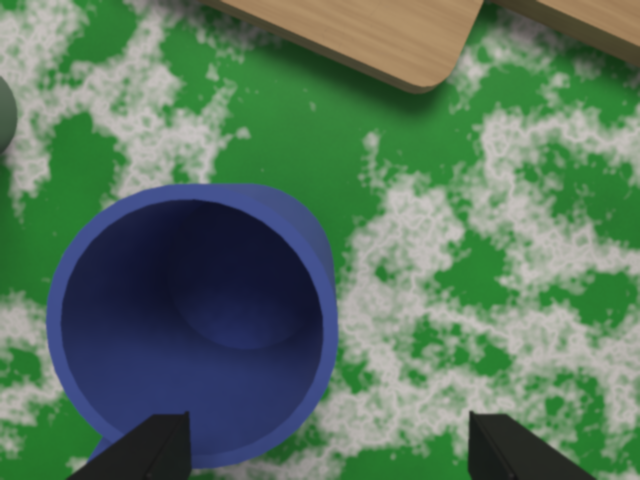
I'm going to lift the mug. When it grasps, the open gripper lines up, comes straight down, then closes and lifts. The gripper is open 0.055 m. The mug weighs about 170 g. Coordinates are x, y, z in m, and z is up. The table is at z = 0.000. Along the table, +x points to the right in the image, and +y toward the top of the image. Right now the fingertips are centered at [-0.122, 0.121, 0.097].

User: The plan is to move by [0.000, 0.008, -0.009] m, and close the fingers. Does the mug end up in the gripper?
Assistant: No.

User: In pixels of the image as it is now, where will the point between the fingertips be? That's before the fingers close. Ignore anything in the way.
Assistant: [327, 383]

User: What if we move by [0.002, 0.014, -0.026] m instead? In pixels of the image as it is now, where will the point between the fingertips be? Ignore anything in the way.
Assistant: [337, 332]

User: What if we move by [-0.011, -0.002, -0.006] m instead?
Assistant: [276, 434]

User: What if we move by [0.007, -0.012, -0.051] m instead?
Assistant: [350, 389]

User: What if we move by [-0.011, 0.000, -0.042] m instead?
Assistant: [289, 362]

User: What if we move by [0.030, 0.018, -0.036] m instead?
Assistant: [440, 306]

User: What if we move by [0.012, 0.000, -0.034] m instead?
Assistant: [374, 374]

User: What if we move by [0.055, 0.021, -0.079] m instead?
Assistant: [483, 266]
